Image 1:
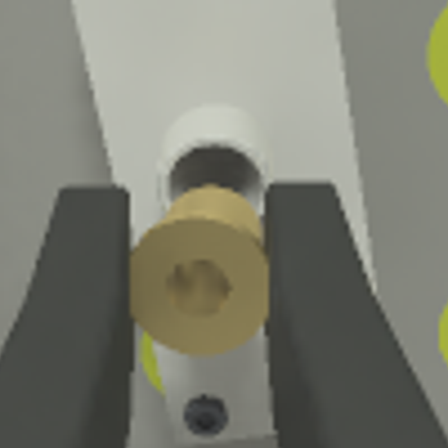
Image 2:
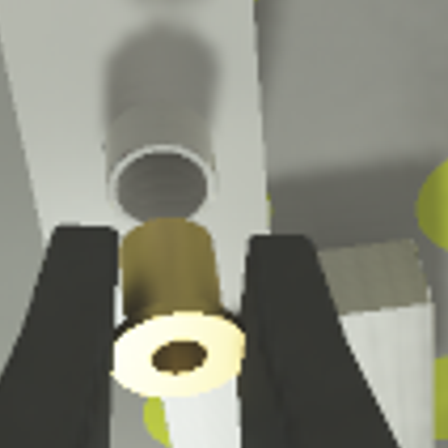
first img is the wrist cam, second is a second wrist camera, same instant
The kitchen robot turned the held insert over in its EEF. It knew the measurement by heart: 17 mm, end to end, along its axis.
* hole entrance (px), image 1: (215, 187)
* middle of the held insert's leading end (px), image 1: (212, 234)
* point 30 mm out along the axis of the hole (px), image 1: (207, 313)
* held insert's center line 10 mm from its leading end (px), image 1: (204, 265)
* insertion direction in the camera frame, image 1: [0.02, -0.44, 0.90]
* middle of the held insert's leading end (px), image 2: (166, 249)
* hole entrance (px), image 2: (161, 189)
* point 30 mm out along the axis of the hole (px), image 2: (172, 350)
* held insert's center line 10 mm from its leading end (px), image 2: (173, 312)
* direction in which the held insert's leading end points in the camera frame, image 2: [-0.11, -0.73, 0.67]
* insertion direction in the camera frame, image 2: [-0.06, -0.62, 0.78]
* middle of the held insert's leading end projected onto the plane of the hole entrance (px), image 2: (162, 189)
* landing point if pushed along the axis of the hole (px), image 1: (214, 187)

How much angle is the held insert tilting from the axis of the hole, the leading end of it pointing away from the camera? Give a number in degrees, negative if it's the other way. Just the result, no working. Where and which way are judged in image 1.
+8

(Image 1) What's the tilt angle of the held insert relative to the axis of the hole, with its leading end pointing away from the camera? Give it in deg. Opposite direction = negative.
+8

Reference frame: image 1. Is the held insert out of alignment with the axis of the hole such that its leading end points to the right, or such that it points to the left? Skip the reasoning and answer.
right

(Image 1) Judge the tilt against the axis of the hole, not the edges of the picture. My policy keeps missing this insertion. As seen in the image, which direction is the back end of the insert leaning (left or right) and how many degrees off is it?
Left, 4 degrees
